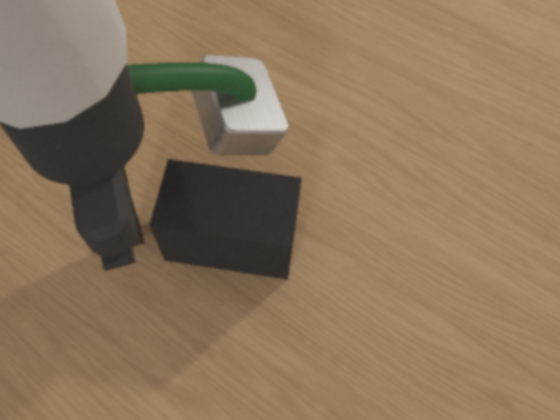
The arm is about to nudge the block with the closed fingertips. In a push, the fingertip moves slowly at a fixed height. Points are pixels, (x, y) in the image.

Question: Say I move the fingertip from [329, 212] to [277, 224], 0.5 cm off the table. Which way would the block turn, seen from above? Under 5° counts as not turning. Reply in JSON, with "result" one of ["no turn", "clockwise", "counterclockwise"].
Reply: {"result": "no turn"}
